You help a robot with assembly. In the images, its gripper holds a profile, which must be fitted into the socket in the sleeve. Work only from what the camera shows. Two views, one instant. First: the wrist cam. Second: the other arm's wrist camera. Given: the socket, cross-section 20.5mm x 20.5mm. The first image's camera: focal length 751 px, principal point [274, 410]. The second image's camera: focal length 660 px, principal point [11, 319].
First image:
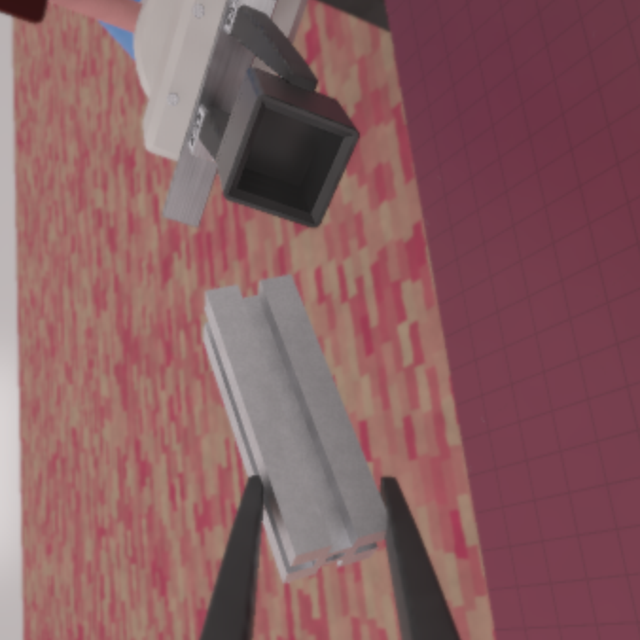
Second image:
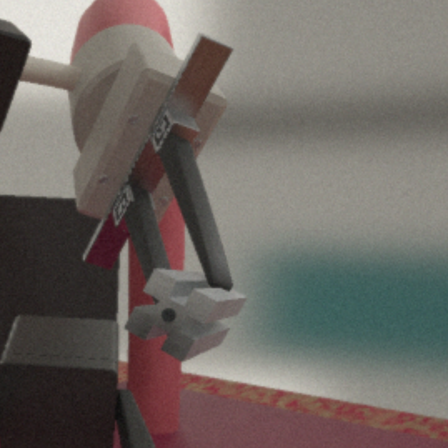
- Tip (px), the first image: [245, 308]
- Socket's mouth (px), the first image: [290, 165]
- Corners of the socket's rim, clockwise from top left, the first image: [267, 110], [345, 139], [312, 216], [236, 191]
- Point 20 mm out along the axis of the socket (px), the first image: [303, 197]
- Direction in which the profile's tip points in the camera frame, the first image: [-0.31, -0.86, 0.41]
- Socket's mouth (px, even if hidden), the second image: [65, 362]
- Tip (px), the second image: [168, 315]
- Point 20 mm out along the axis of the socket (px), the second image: [70, 329]
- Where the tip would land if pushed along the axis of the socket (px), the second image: [174, 356]
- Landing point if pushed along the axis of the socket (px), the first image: [236, 260]

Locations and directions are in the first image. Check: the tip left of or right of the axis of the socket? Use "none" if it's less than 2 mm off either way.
Left

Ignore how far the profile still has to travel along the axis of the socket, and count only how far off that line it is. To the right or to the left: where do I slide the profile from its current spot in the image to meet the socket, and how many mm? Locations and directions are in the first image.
To the right, 20 mm

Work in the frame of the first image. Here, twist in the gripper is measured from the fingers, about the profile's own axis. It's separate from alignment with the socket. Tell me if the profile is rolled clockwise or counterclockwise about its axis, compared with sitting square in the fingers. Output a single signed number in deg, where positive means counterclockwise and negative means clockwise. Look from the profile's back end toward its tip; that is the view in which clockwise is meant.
-8

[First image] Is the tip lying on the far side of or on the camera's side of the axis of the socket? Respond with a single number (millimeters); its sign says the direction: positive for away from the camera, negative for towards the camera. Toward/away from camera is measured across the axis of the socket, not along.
20

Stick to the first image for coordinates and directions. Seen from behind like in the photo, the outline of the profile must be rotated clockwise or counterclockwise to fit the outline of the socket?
clockwise

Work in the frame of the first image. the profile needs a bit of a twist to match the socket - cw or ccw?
cw

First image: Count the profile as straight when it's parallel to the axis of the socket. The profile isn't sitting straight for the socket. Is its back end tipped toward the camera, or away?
Away

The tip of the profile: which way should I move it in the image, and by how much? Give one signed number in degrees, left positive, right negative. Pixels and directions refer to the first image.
-5°

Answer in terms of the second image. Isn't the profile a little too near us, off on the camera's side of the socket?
Yes

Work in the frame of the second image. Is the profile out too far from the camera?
No

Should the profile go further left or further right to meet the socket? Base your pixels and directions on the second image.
left

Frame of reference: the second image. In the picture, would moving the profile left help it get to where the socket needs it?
Yes

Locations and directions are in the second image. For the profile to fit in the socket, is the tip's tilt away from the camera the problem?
No
